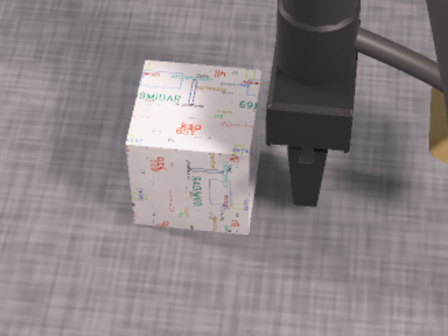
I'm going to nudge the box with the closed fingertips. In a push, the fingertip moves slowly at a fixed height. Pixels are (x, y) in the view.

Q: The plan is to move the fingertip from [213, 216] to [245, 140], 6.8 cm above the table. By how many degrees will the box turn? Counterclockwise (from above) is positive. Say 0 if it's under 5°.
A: 31
